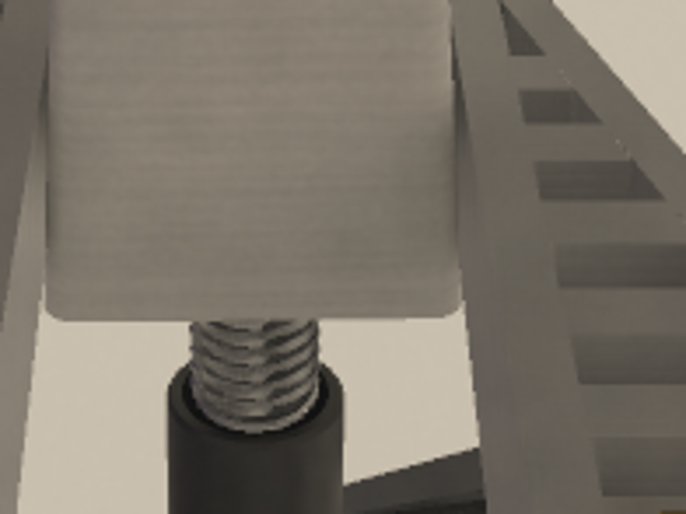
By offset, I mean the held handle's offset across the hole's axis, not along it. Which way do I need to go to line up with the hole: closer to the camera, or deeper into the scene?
Deeper into the scene.
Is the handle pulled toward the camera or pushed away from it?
pulled
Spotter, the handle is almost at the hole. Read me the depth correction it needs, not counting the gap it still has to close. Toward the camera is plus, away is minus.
-1.5 mm
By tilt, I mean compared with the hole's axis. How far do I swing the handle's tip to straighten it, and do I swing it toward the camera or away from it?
5°, toward the camera
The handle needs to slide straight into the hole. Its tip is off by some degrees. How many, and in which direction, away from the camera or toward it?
5 degrees, away from the camera.
